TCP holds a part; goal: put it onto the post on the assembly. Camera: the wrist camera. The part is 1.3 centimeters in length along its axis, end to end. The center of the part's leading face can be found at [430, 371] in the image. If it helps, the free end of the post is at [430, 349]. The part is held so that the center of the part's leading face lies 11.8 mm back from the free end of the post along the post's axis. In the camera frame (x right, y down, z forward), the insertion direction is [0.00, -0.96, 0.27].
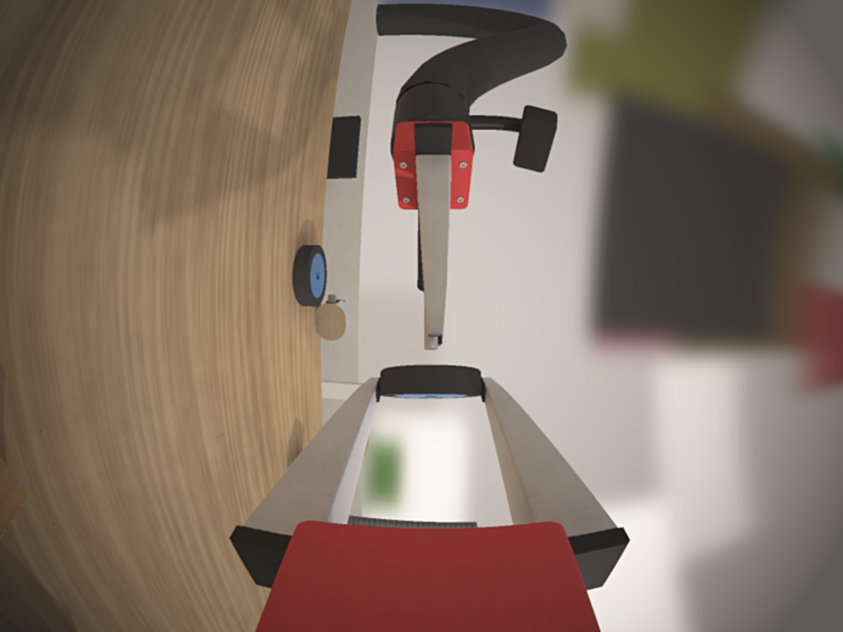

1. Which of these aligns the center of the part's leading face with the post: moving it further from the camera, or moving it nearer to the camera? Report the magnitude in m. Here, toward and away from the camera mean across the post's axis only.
Hard to tell from this view: probably between 0.0020 m nearer and 0.0100 m further. A closer look or another angle would help.
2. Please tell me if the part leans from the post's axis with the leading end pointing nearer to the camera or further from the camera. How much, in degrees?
0°
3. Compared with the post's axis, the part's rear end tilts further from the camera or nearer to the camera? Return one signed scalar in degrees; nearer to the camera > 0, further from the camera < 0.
0
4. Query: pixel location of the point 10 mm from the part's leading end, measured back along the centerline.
[430, 390]
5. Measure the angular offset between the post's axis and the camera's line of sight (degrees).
79
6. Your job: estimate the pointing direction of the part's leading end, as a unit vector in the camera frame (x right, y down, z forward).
[0.01, -0.96, 0.27]
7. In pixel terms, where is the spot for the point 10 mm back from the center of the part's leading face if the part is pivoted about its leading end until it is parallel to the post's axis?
[430, 390]
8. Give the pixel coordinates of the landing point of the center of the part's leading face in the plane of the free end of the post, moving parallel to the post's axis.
[430, 349]
